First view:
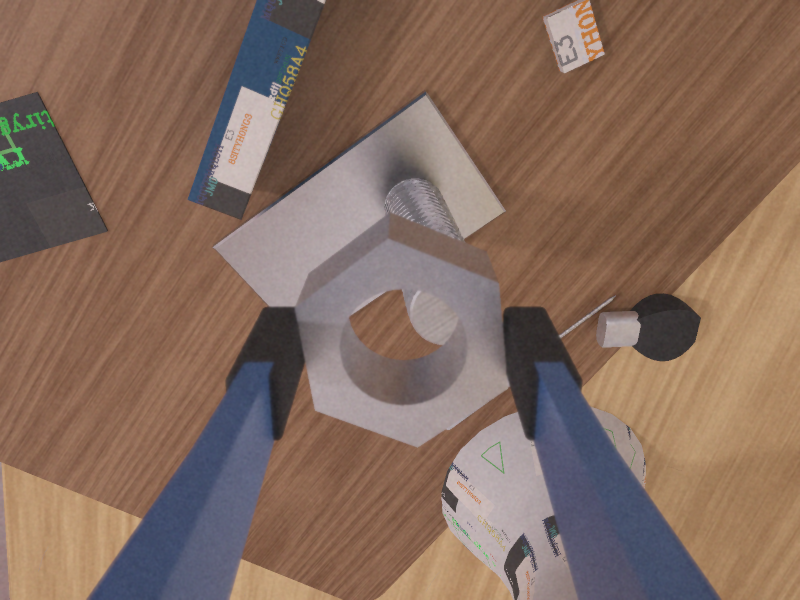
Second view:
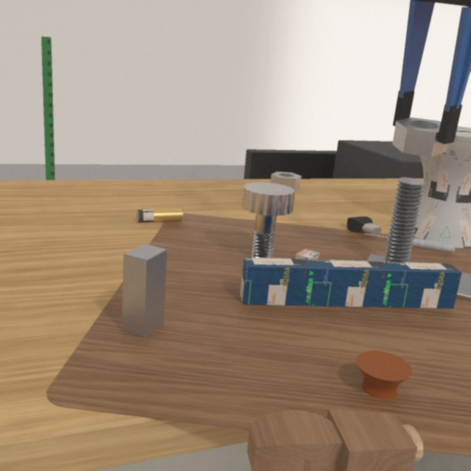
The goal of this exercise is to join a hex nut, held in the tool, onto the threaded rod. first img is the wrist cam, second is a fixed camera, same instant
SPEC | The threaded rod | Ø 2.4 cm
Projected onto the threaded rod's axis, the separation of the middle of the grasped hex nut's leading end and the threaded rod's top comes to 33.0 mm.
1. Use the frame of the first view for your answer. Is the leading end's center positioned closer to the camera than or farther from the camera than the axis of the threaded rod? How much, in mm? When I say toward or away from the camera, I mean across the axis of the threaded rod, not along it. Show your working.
The first view: leading end at [403, 309], threaded rod at [451, 311]
The second view: leading end at [418, 148], threaded rod at [411, 180]
Let g be the gap along the axis, d the offset away from the first view's camera, and s the offset to the right in the first view
s ≈ -11.0 mm
In the first view it looks -3.8 mm out along the axis: 0.51 g + 0.86 d + 0.05 s = -3.8
In the second view it looks 27.5 mm out along the axis: 0.98 g + 0.17 d + 0.07 s = 27.5
Solving: g = 32.9 mm, d = -23.3 mm
Final answer: closer, 23.3 mm
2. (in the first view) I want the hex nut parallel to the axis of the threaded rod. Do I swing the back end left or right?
right
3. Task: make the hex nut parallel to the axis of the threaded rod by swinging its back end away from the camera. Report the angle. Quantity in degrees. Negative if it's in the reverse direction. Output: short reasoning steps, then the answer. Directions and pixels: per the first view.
Leading end at [403, 309]
20 mm back along its center line: [403, 348]
If it were straight, that would be at [415, 358]
The difference has a component of 12.6 px closer to the camera
At about 4.36 px/mm, that's 12.6 / 4.36 = 2.9 mm
Its back end leans asin(2.9 / 20) = 8° that way, so its leading end points farther from the camera
Final answer: 8
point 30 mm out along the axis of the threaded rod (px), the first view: [472, 371]
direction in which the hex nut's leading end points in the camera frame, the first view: [0.00, -0.35, 0.94]
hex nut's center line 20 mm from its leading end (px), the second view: [423, 125]
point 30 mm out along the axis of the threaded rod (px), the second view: [417, 147]
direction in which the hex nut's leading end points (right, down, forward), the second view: [-0.04, 0.88, 0.47]
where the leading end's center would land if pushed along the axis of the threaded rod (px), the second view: [411, 186]
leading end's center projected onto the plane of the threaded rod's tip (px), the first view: [389, 249]
